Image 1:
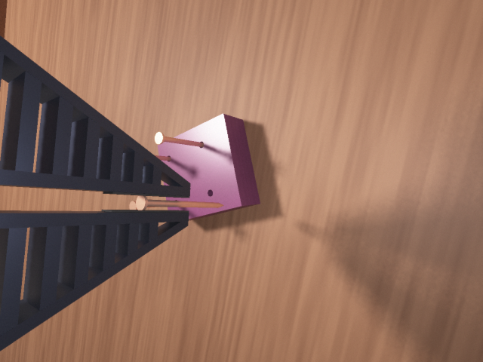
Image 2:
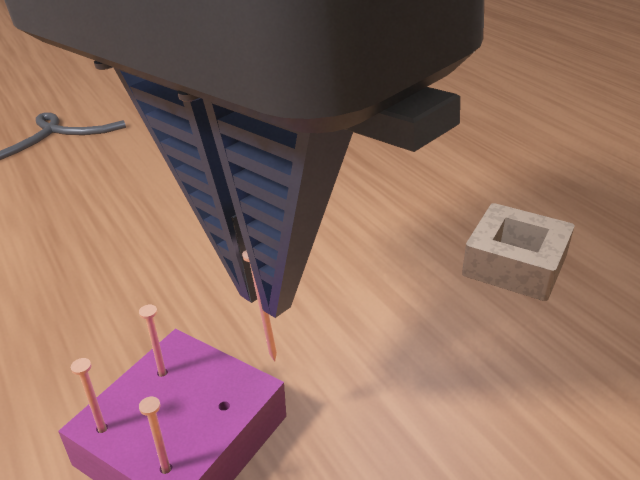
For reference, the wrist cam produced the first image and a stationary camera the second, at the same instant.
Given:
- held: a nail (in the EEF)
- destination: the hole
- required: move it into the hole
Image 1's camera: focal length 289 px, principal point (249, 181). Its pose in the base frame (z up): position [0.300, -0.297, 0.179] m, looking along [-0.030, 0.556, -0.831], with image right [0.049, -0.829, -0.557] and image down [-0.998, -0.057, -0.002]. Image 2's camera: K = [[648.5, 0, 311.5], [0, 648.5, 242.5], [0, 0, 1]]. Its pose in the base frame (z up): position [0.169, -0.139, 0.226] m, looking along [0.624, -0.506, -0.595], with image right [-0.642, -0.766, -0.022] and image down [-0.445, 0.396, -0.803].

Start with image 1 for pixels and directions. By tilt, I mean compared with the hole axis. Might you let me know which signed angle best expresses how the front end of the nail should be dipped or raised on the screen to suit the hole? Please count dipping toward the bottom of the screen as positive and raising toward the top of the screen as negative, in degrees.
-5°
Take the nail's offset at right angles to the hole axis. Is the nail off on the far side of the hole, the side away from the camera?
No
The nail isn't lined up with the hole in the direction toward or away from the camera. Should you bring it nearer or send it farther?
Farther
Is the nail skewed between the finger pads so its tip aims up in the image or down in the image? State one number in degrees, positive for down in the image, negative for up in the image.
0
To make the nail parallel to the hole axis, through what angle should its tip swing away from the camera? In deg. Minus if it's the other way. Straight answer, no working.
2
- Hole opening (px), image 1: (210, 193)
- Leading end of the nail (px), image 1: (223, 205)
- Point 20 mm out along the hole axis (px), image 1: (180, 194)
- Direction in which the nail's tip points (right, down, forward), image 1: [0.60, 0.09, 0.80]
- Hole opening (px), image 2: (224, 406)
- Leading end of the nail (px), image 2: (274, 361)
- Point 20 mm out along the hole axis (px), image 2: (217, 360)
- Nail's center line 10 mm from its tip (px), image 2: (269, 337)
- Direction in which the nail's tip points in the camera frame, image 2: [0.12, 0.81, 0.57]
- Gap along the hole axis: 10.7 mm
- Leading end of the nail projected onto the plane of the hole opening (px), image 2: (276, 384)
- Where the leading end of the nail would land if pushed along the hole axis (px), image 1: (237, 203)
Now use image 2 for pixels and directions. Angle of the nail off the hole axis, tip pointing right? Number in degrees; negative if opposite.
5
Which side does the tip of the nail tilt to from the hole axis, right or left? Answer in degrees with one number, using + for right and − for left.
5
